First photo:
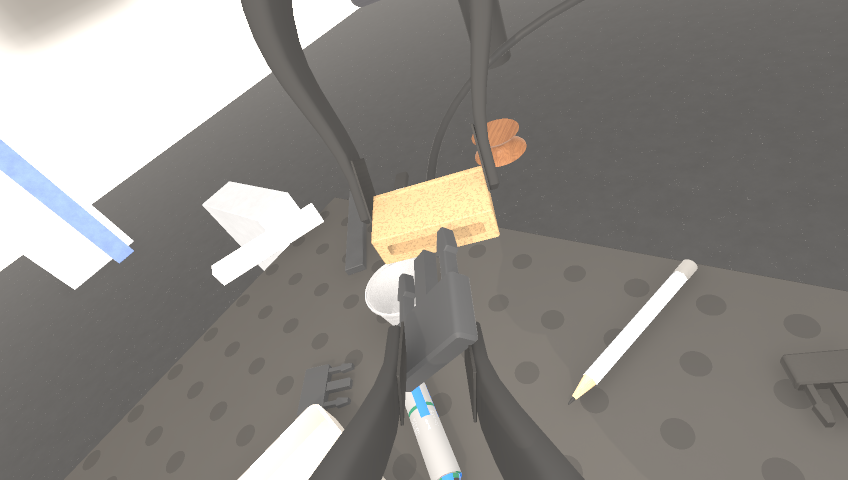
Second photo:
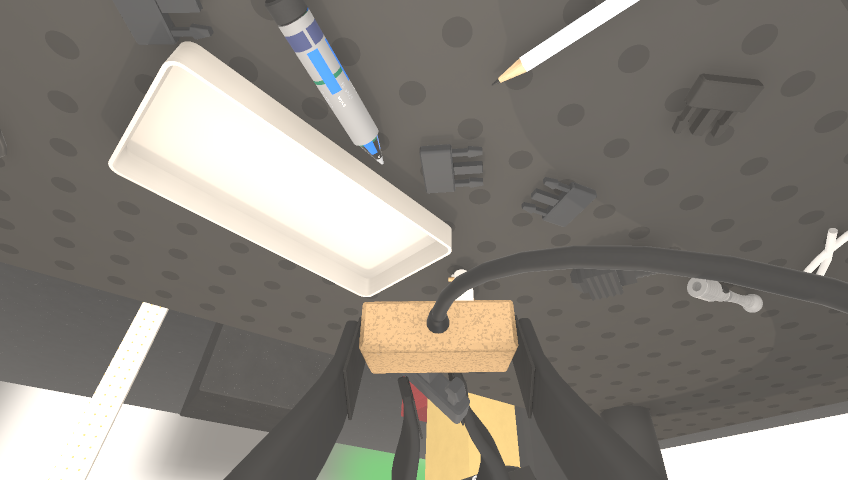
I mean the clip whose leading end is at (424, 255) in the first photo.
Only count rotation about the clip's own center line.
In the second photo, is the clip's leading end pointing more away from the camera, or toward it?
toward

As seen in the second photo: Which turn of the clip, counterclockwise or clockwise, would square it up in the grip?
clockwise

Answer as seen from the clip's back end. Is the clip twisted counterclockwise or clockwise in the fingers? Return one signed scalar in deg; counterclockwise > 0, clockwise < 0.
-32

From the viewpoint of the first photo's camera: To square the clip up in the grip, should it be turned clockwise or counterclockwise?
counterclockwise
